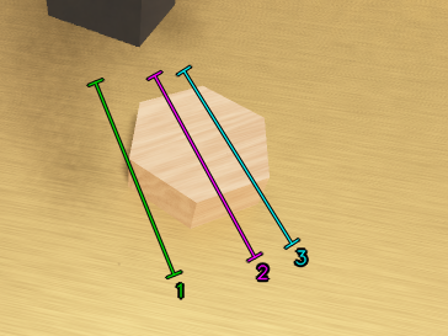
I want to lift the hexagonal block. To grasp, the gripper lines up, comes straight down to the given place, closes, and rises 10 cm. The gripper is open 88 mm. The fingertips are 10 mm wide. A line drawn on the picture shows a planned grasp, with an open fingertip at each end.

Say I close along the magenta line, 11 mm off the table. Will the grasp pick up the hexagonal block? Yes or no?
Yes
